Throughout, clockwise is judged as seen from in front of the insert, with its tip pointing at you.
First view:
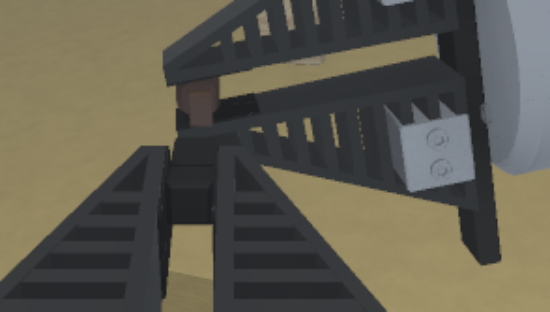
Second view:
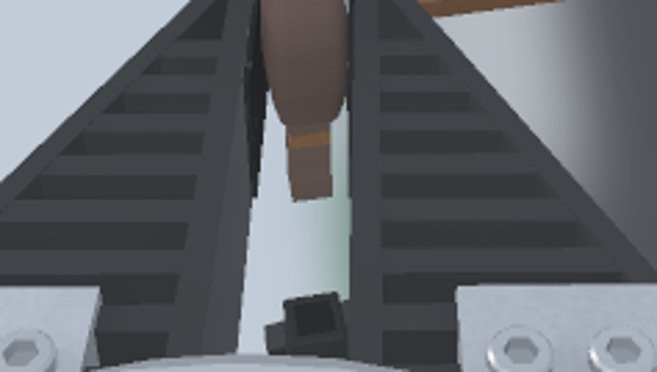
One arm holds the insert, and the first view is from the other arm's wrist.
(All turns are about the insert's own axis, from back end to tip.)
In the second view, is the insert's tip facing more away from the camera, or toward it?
Away
